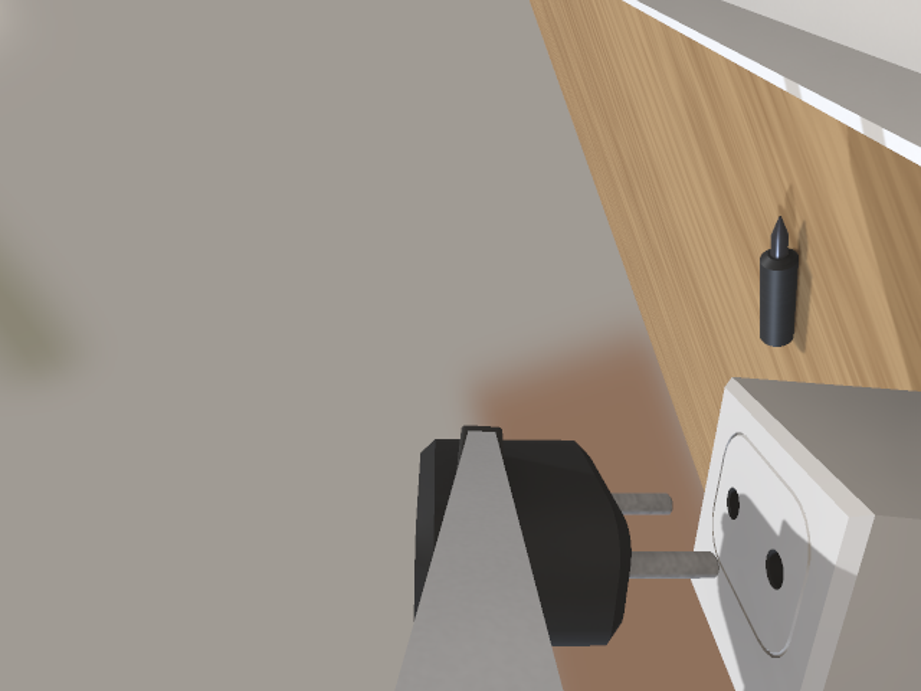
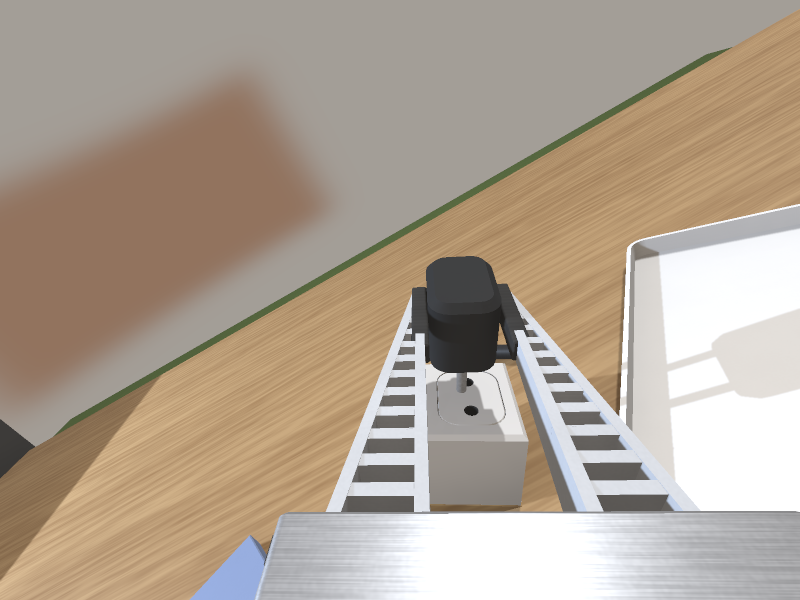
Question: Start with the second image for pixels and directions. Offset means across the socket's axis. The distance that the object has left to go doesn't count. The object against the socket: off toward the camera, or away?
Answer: away
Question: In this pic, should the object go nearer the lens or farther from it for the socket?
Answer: Nearer
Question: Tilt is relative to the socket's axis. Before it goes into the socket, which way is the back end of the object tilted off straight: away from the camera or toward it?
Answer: The back end is tilted 9° toward the camera.
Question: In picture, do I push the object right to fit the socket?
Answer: Yes
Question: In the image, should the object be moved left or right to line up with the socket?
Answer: Right
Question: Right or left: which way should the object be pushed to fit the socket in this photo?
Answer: It should be pushed to the right.
